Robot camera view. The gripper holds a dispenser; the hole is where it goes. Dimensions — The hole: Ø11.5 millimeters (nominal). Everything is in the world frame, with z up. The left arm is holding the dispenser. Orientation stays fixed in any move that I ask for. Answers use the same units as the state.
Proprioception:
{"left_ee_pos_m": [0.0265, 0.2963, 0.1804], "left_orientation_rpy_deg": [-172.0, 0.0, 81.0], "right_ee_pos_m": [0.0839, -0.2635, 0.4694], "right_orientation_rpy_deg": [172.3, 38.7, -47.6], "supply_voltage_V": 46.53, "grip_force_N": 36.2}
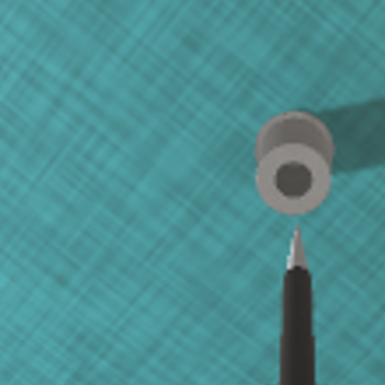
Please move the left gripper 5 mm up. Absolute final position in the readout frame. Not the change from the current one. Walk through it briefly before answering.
Now at [0.0265, 0.2963, 0.1804]
Move by [0.0000, 0.0000, 0.0050]
x: 0.0265 + 0.0000 = 0.0265
y: 0.2963 + 0.0000 = 0.2963
z: 0.1804 + 0.0050 = 0.1854
So: [0.0265, 0.2963, 0.1854]
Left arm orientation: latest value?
[-172.0, 0.0, 81.0]
